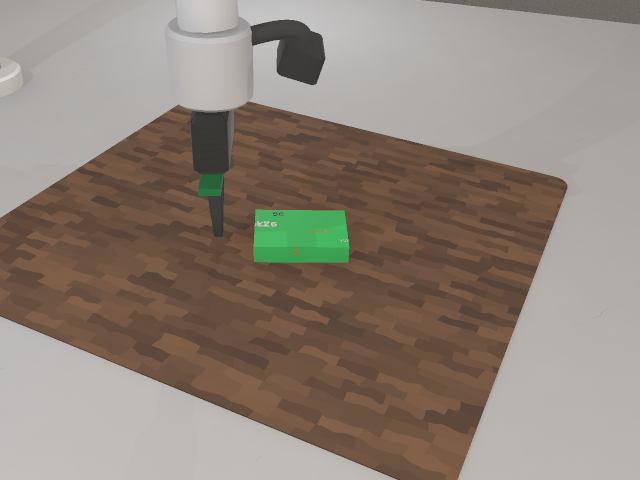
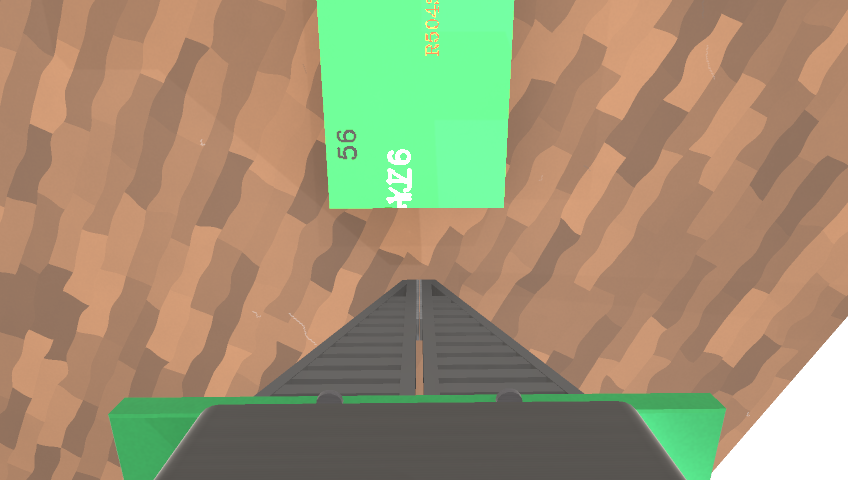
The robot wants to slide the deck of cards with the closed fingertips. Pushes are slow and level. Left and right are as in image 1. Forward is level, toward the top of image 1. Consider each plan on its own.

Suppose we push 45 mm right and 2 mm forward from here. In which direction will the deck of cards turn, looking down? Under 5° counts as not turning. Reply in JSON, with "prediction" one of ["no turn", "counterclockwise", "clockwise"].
{"prediction": "no turn"}

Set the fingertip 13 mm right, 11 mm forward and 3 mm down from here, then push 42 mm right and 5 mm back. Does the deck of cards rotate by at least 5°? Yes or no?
No

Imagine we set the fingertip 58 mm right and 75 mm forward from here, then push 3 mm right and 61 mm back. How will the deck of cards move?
It slides, and turns counterclockwise by about 15° (seen from above).

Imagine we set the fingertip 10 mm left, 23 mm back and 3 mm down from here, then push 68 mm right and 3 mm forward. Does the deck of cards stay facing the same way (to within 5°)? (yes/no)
no

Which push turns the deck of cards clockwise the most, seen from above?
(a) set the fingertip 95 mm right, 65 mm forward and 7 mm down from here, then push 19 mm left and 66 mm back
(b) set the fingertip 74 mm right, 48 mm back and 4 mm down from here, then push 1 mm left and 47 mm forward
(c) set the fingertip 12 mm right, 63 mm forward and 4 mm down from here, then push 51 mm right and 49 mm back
(a)
